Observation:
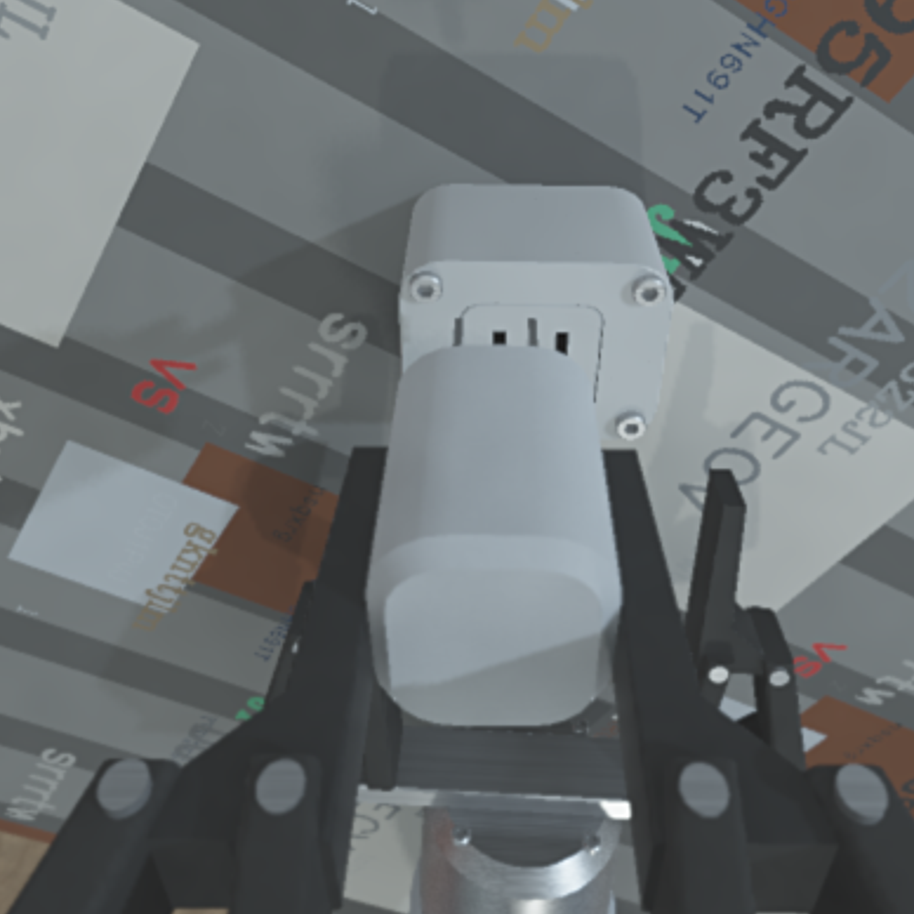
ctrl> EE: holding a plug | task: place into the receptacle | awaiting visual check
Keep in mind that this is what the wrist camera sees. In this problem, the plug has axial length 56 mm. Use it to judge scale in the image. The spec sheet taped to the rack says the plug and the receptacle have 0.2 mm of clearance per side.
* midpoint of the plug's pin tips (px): [495, 353]
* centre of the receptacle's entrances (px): [529, 365]
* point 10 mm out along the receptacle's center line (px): [531, 399]
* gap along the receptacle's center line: 17.2 mm
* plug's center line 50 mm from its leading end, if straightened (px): [498, 607]
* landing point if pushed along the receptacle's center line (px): [494, 297]
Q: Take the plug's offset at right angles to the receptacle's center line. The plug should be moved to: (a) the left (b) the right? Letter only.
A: b
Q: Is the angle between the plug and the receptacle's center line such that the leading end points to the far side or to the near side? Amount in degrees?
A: 0°
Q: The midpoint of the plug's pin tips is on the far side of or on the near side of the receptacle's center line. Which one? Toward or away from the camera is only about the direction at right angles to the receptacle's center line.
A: near side
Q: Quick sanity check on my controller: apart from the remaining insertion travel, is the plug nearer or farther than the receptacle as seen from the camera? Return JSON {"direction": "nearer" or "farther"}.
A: {"direction": "nearer"}
